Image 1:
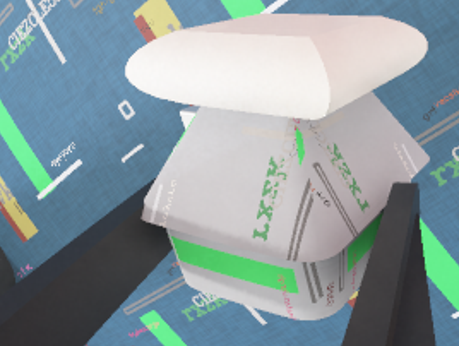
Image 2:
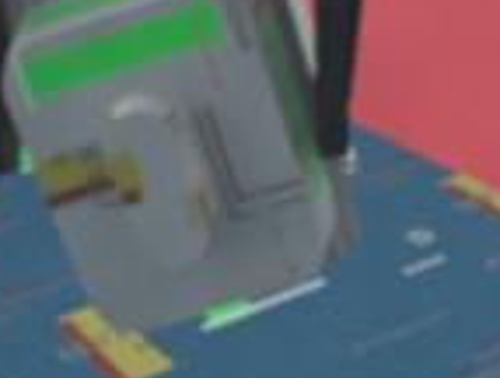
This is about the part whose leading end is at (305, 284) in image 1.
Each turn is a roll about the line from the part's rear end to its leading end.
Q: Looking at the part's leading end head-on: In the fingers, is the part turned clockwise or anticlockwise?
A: Anticlockwise
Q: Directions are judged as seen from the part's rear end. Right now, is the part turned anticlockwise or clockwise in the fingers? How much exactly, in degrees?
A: Clockwise, 15 degrees
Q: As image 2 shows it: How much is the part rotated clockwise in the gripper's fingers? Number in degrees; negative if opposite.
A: -15
